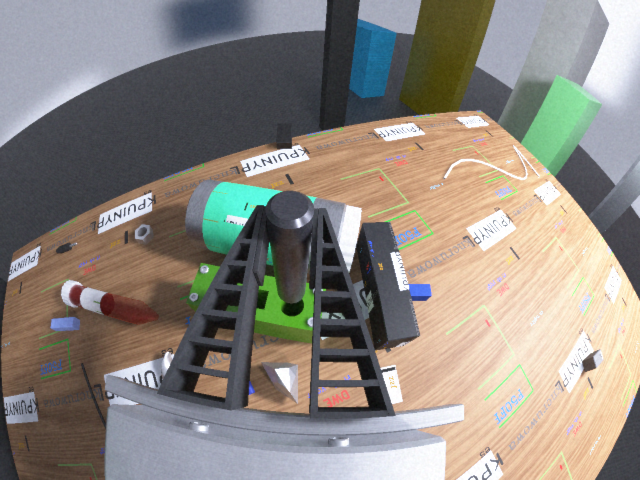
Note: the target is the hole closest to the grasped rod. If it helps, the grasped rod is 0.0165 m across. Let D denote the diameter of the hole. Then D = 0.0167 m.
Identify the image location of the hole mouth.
[292, 305]

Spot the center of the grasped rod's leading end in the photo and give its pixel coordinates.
[291, 291]

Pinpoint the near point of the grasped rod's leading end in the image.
[292, 301]

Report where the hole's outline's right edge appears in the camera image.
[304, 303]

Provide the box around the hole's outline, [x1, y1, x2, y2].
[280, 294, 304, 316]

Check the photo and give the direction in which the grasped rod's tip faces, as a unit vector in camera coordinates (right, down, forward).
[-0.08, 0.52, 0.85]

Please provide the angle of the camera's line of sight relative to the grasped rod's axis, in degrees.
20.3

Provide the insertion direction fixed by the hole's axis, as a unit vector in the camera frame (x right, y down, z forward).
[-0.04, 0.56, 0.83]

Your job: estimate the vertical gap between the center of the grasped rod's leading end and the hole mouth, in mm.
27.3

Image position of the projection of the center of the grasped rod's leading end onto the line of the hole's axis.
[290, 289]

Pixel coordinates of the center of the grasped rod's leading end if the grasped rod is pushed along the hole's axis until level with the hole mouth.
[292, 306]

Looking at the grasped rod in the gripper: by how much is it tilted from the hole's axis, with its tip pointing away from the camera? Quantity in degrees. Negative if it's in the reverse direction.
2.5

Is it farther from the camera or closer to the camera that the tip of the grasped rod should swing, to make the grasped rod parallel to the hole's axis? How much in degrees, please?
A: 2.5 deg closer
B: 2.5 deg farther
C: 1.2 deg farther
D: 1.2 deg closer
A
